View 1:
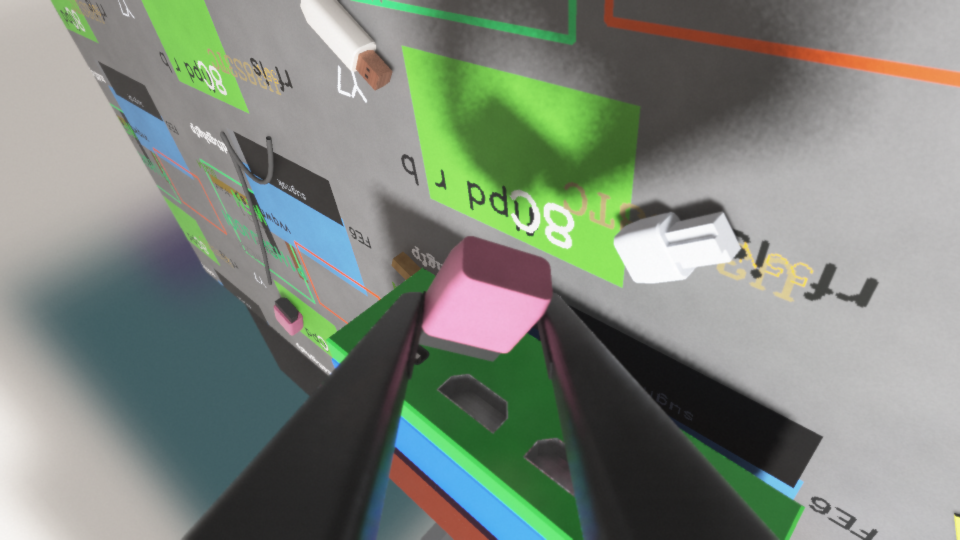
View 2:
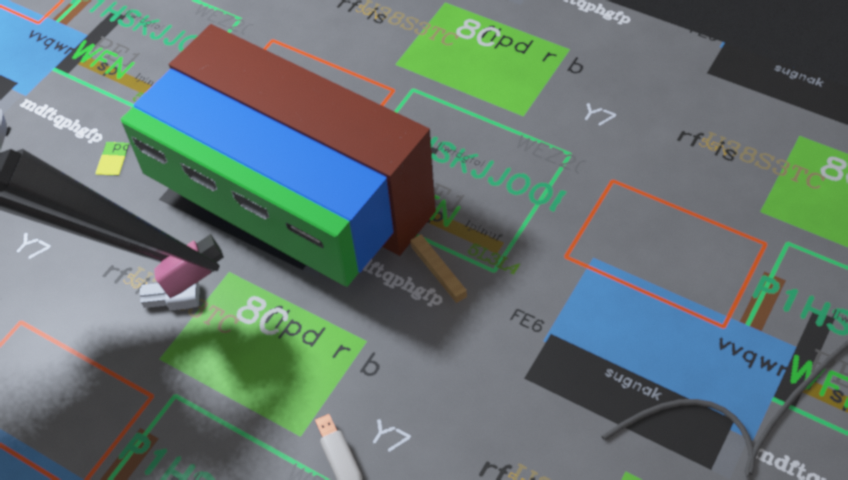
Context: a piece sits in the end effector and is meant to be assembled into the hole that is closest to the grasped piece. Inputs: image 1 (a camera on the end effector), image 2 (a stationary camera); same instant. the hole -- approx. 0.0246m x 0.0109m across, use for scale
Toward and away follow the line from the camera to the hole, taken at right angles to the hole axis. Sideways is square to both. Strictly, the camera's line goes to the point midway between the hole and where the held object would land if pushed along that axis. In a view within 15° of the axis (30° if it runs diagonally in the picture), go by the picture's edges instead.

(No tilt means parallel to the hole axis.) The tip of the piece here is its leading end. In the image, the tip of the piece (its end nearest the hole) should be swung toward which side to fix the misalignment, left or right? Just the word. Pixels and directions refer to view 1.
right
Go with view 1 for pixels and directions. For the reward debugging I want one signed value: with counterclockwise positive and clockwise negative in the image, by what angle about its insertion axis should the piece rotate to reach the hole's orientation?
-42°
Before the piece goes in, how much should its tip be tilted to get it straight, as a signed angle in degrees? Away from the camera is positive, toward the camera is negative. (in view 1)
-11°
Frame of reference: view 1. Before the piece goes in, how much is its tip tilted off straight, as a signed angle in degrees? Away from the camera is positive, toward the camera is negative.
+11°
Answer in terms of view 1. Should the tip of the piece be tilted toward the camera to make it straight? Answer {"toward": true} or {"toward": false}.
{"toward": true}
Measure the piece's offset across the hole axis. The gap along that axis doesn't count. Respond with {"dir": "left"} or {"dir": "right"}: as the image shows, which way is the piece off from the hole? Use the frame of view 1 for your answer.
{"dir": "left"}
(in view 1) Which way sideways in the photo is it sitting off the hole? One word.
left
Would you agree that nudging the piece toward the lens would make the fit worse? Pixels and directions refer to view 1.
No
